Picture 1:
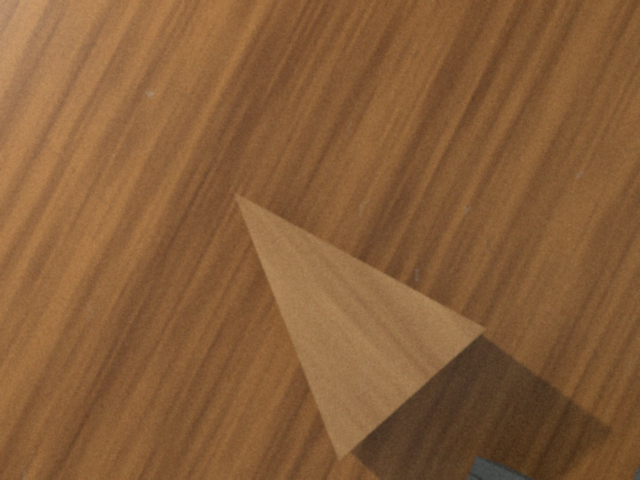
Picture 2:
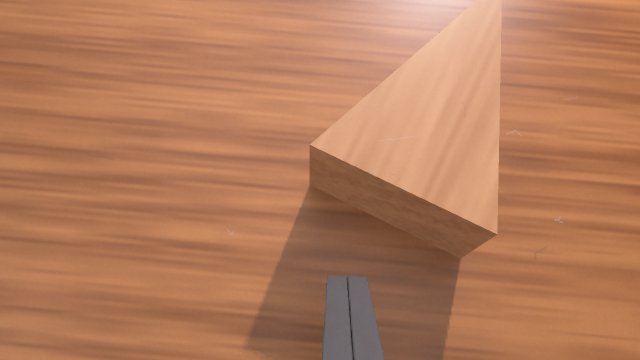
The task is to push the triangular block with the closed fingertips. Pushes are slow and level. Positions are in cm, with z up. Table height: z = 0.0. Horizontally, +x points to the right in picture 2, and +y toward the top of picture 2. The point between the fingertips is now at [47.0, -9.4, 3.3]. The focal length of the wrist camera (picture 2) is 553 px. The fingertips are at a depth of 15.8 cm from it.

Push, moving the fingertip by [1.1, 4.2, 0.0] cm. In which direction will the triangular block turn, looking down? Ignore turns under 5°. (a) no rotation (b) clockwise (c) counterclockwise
b
